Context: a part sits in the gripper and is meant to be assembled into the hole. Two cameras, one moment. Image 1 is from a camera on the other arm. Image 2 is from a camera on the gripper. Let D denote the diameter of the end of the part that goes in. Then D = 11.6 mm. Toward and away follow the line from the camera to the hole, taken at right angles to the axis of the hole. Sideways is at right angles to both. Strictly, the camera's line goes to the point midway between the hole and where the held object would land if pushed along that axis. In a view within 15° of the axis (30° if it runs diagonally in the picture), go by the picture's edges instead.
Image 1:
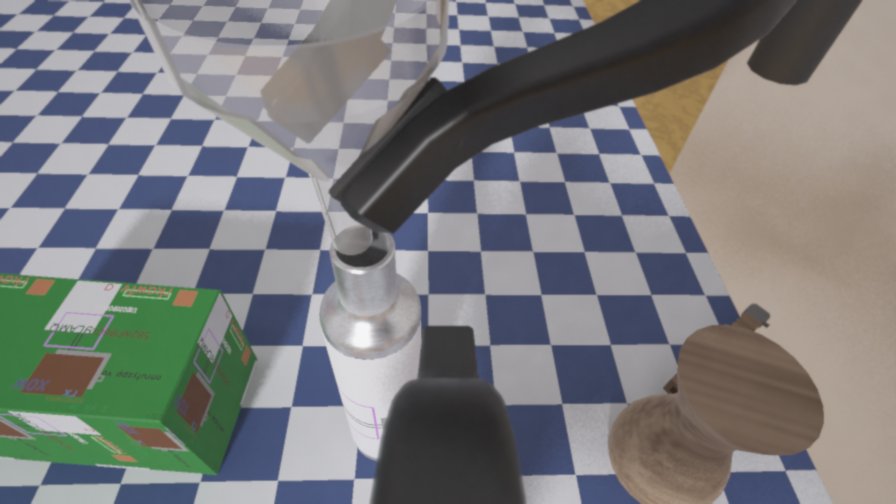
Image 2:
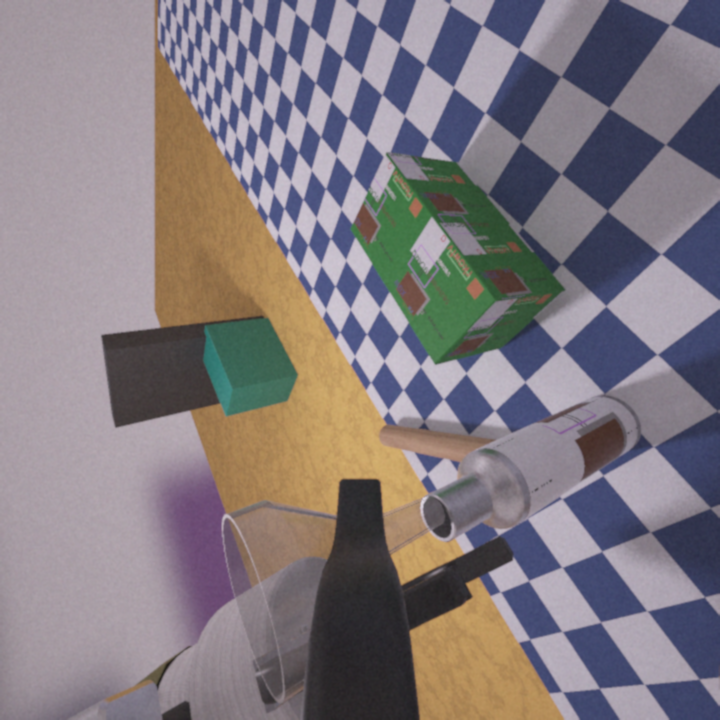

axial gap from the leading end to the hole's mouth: 0 mm
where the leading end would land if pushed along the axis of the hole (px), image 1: (352, 240)
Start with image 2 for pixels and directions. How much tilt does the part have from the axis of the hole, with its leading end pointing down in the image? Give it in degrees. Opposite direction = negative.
+1
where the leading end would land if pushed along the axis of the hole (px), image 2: (435, 509)
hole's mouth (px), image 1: (362, 246)
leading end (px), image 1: (352, 239)
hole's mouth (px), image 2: (436, 518)
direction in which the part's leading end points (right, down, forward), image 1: [-0.03, 0.61, 0.80]
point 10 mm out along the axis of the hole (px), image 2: (413, 531)
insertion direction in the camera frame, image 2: [0.81, -0.17, 0.56]
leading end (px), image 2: (434, 509)
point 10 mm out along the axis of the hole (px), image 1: (358, 217)
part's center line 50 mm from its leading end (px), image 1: (310, 37)
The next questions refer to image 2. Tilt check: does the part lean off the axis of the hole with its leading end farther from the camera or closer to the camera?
closer
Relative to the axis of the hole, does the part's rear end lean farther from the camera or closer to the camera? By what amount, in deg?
farther, 3°
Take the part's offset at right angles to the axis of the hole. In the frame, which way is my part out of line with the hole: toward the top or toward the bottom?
top
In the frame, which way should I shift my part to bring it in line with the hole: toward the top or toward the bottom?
bottom
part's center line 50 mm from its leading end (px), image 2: (288, 582)
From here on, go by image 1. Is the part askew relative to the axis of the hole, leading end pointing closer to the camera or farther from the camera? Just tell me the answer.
farther
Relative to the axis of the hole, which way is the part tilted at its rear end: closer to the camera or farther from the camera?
closer
